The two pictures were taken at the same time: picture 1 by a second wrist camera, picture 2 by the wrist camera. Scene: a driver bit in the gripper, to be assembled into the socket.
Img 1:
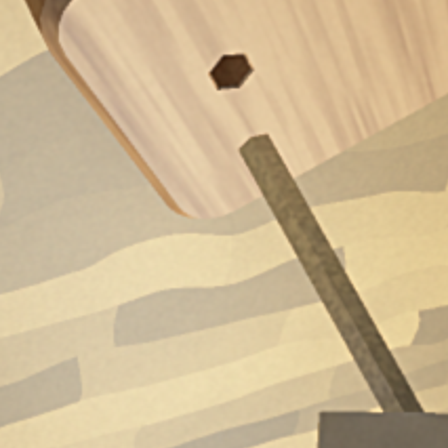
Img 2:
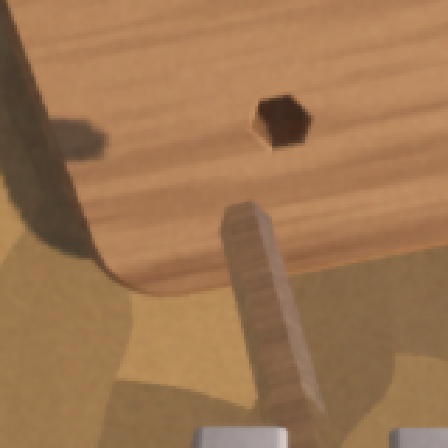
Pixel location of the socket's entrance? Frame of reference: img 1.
[231, 71]

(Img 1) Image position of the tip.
[254, 144]

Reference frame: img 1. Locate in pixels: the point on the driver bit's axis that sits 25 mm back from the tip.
[377, 364]

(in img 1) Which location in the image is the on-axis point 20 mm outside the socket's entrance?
[313, 217]

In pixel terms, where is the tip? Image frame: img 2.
[244, 222]

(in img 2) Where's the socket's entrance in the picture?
[280, 123]

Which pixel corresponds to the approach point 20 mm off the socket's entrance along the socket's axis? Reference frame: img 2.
[270, 258]

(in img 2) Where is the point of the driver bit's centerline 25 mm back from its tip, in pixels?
[293, 411]

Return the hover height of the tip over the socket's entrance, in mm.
11.5 mm

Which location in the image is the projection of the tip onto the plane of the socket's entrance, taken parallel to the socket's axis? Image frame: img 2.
[251, 147]

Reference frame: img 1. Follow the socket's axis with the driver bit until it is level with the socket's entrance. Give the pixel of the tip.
[208, 61]

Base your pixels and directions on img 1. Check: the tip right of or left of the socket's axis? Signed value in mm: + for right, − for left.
-1.5

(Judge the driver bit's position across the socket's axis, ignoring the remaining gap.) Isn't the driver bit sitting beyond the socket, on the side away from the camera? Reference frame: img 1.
No

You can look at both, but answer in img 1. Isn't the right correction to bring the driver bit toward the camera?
No

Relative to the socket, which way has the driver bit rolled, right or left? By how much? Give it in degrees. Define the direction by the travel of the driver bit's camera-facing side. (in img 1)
0°

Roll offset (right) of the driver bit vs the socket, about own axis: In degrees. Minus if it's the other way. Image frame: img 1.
0

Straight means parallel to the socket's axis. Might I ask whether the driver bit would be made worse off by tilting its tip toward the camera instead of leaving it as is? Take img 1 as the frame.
Yes

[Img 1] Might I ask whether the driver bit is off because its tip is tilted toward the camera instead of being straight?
Yes
